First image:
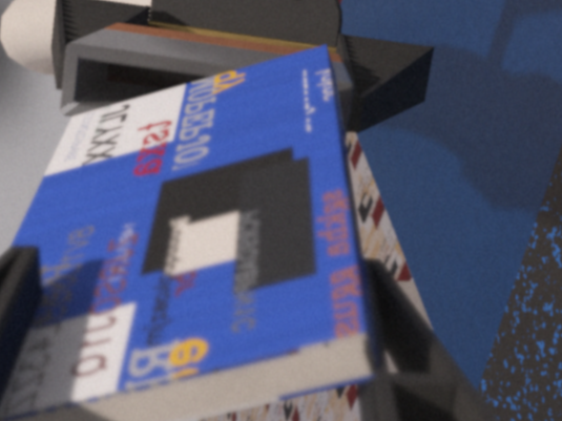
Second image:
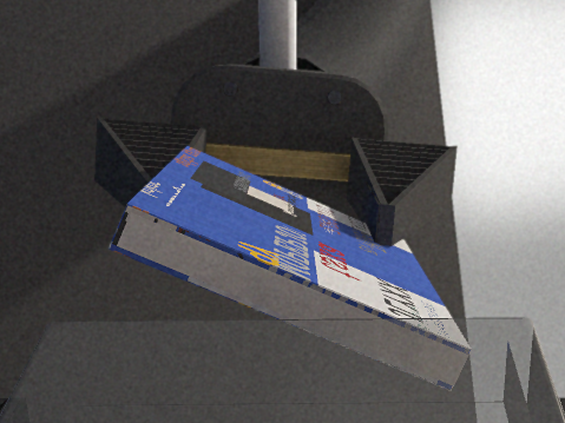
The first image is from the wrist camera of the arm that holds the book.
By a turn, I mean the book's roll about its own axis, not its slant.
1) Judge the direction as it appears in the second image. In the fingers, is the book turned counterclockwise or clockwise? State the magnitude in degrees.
Clockwise, 19°
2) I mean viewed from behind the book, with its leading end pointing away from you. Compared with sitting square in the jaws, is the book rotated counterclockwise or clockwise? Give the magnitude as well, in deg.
Counterclockwise, 19°
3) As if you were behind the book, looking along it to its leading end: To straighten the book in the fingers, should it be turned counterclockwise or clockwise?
Clockwise
